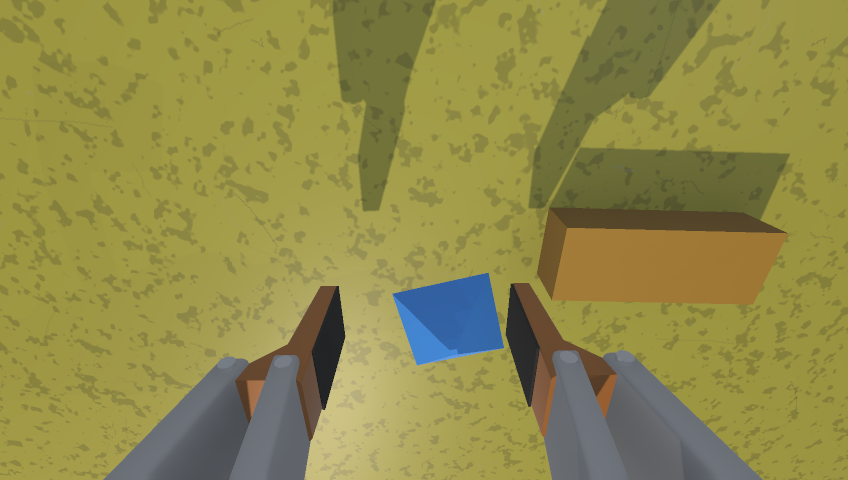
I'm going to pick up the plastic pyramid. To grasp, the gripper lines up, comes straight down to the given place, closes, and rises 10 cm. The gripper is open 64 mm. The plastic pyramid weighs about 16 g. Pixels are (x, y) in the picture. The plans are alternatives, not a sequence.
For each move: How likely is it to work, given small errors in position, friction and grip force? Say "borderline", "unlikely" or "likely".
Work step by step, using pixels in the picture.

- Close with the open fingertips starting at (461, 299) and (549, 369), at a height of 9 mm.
Way in: a finger hits the plastic pyramid at (444, 316).
Answer: unlikely

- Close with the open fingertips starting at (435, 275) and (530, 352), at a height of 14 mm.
Way in: clear.
The fingers overlap it by 4 mm from their tips.
They meet a corner or a slope.
That's too steep for friction to hold.
Answer: unlikely
